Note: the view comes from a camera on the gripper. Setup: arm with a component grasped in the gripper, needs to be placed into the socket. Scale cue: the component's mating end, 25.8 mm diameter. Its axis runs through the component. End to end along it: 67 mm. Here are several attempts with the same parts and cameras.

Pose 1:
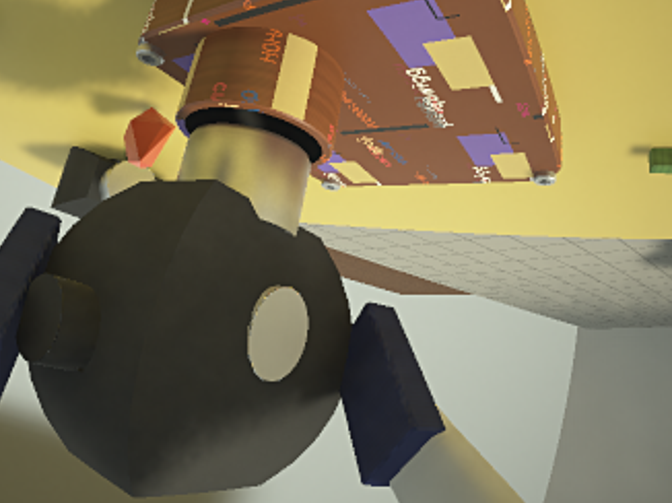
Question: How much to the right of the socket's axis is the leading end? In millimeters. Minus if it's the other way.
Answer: 0.0

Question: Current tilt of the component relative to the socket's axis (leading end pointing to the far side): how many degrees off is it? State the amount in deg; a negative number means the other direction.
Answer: 0

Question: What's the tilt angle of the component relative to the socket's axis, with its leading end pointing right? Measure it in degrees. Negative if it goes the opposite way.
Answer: 0

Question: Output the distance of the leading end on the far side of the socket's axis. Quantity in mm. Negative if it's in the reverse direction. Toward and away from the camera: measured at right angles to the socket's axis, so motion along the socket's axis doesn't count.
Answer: 0.0

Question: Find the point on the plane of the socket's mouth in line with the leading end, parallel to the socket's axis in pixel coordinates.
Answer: [252, 140]

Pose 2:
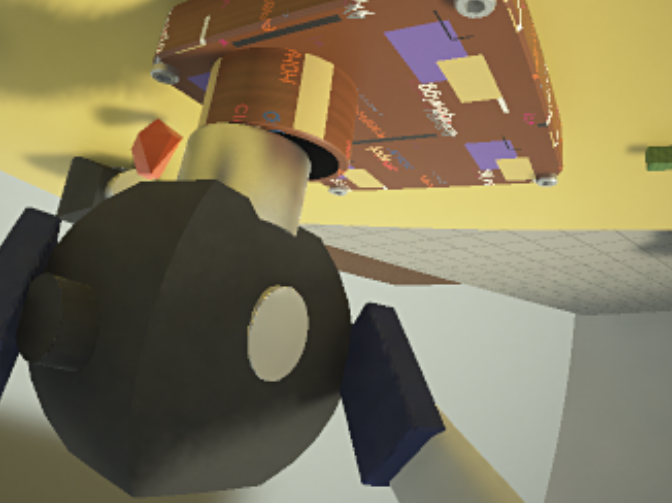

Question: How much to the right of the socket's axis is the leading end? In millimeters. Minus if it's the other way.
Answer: -4.6

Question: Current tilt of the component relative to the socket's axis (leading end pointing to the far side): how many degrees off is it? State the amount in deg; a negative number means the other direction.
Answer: 0

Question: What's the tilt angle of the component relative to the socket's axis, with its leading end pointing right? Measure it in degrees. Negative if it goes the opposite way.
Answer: 2

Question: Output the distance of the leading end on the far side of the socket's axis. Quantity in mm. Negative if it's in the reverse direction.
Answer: -3.7

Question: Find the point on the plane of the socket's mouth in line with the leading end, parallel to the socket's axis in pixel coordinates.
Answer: [250, 147]
